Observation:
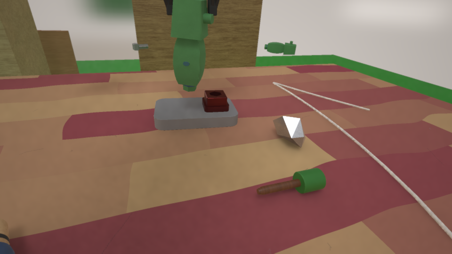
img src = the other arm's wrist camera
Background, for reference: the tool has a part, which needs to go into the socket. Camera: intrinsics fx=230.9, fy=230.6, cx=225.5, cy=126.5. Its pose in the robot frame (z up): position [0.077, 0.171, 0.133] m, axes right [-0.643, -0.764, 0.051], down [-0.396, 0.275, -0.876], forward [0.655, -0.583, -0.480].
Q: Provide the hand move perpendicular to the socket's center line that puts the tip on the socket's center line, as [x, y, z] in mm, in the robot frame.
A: [-5.2, -23.6, 0.0]
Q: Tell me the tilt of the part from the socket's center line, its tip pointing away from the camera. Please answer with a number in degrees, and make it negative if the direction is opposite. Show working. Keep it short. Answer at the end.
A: If it were straight, the part would be seen about 70° from end-on
It's seen about 68° from end-on
Its tail end leans 70 - 68 = 2° towards the camera, so its tip points away from the camera
Final answer: 2
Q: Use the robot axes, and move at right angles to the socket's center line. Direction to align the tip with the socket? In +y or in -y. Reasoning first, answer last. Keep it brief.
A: Move right ≈ 22.3 mm, along [-0.58, -0.82, 0.00]
Move away from the camera ≈ 9.3 mm, along [0.82, -0.58, 0.00]
y: 22.3 × -0.82 + 9.3 × -0.58 = -23.7 mm
Final answer: -y
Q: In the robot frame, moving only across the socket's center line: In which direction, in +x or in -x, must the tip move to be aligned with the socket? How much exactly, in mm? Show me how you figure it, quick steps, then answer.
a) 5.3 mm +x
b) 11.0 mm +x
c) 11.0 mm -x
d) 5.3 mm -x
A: Move right ≈ 22.3 mm, along [-0.58, -0.82, 0.00]
Move away from the camera ≈ 9.3 mm, along [0.82, -0.58, 0.00]
x: 22.3 × -0.58 + 9.3 × 0.82 = -5.3 mm
Final answer: d
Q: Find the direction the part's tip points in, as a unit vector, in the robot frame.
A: [0.05, 0.01, -1.00]
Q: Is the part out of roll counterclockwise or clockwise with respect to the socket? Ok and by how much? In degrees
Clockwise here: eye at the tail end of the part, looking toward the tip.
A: Unclear from this view: somewhere between 40° clockwise and 6° clockwise. I'd look again from closer, or from another side.
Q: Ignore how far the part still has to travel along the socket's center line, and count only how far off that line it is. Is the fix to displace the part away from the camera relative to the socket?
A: Yes
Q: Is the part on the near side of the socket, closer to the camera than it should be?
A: Yes
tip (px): (189, 89)
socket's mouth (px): (215, 93)
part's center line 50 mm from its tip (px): (190, 25)
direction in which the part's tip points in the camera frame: [-0.09, 0.86, 0.51]
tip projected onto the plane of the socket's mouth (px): (190, 97)
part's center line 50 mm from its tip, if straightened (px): (188, 24)
